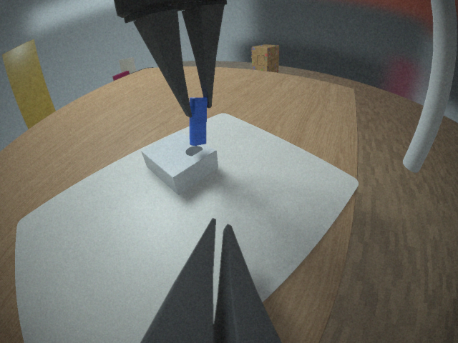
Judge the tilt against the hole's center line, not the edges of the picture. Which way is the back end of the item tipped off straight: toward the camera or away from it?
The back end is tipped away from the camera.
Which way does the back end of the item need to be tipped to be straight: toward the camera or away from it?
The back end needs to be tipped toward the camera.
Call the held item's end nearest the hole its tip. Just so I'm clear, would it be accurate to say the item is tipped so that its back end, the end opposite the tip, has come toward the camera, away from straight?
No
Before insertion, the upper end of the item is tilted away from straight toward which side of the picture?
Right
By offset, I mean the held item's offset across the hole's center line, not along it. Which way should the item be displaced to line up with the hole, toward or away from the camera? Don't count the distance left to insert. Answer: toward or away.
away
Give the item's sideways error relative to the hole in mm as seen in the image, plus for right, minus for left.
+6 mm
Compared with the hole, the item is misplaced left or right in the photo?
Right
